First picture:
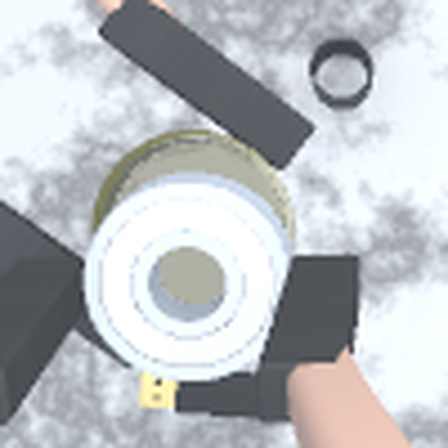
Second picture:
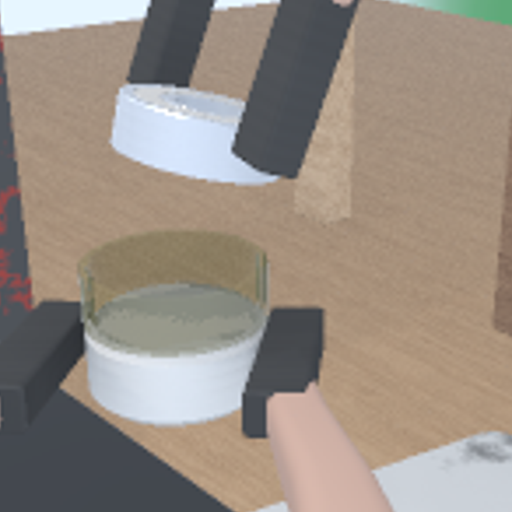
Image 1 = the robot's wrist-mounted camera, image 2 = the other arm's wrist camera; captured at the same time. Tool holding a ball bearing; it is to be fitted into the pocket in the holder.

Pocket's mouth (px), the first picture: [193, 228]
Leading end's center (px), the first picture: [195, 268]
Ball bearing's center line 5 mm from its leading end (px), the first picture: [191, 277]
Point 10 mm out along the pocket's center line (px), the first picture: [186, 228]
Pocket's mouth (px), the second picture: [174, 261]
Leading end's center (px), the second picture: [197, 158]
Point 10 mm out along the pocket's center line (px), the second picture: [172, 206]
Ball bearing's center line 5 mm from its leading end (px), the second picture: [202, 129]
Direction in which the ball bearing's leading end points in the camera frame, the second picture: [-0.23, 0.93, 0.28]
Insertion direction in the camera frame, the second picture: [-0.04, 0.92, 0.40]
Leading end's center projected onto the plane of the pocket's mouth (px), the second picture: [201, 251]
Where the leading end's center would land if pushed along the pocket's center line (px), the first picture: [206, 266]

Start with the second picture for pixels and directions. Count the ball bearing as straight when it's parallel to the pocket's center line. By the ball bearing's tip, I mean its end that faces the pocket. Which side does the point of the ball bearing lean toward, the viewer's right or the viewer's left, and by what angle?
The viewer's left, 12.2°

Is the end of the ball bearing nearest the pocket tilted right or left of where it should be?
left

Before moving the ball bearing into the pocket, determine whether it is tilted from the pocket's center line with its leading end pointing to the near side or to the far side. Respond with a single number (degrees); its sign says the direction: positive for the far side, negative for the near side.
-4.0

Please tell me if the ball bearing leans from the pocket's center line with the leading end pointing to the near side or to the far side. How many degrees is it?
4.0° to the near side

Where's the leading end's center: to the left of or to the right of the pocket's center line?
Right

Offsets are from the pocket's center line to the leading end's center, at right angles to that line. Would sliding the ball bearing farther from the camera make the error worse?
Yes

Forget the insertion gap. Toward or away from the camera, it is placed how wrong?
Too far away from the camera

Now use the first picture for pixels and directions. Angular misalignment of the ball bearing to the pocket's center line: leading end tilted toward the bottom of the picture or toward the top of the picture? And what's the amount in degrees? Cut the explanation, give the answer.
12.7° up

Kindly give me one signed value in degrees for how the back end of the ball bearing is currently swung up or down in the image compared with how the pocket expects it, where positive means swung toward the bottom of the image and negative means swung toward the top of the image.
+12.7°

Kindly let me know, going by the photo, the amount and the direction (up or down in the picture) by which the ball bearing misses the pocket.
Down, 6.0 mm
